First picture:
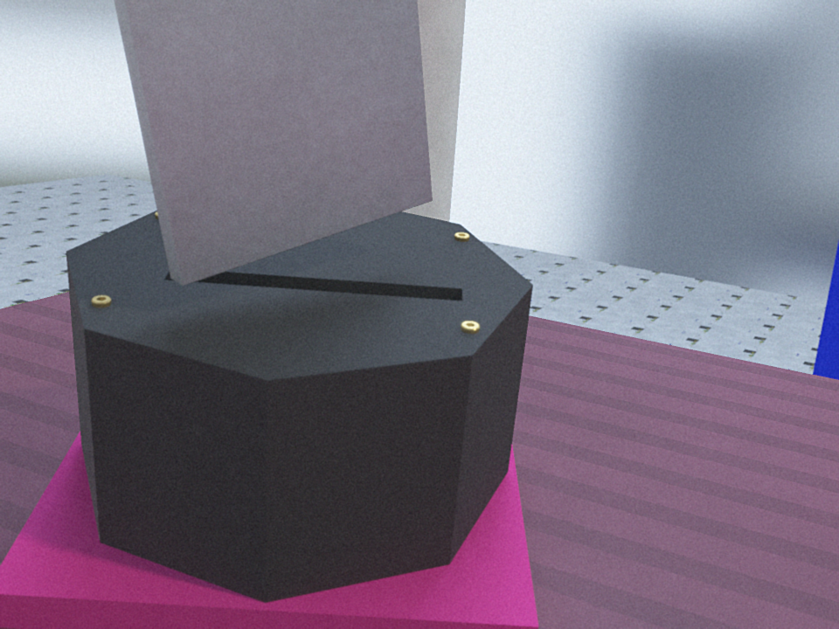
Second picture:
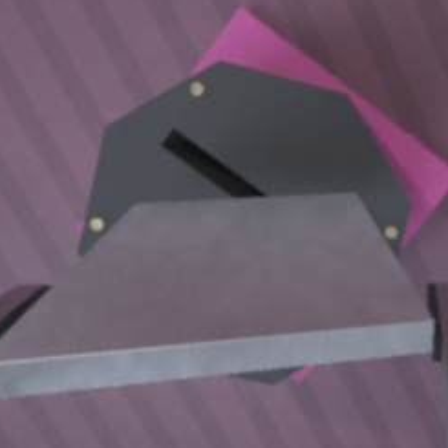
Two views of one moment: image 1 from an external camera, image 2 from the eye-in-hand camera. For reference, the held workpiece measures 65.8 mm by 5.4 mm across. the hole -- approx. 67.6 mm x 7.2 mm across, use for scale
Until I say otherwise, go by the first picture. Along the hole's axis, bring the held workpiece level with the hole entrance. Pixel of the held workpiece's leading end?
(309, 284)

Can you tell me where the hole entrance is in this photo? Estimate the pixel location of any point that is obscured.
(315, 284)

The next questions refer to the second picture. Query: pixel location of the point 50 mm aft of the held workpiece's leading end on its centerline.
(240, 260)

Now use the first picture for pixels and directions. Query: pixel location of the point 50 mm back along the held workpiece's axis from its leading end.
(279, 7)

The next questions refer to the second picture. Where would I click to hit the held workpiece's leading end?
(250, 206)

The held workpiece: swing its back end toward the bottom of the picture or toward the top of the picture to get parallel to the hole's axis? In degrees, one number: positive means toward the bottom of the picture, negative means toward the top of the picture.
-4

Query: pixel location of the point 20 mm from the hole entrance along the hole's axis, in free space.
(240, 209)

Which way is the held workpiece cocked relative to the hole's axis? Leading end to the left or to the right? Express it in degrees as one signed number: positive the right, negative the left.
-8

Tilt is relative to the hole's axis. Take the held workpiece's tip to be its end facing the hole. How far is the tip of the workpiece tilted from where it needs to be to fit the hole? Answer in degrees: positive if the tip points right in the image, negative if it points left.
-8°

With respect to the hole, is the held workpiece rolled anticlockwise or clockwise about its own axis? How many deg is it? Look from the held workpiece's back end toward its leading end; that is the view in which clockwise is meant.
Anticlockwise, 38°

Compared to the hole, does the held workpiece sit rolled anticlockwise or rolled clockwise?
Anticlockwise

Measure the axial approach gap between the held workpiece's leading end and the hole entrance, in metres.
0.0115 m

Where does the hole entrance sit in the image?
(252, 198)

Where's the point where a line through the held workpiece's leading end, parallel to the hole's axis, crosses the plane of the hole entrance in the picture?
(256, 200)

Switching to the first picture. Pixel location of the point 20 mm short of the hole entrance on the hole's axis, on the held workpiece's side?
(318, 201)

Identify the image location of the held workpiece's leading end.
(310, 237)

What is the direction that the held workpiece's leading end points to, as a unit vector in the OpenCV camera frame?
[0.08, 0.89, 0.44]

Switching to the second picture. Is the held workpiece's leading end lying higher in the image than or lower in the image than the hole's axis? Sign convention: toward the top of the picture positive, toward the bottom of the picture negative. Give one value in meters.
-0.0006

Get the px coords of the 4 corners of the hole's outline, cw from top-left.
(173, 127), (341, 249), (328, 266), (160, 145)

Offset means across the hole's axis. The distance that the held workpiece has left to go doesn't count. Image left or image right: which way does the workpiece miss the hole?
Image right

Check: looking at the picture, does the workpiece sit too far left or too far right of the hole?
Too far right

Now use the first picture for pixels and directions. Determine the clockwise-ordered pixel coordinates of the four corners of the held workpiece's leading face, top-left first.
(171, 279), (418, 196), (432, 201), (182, 286)
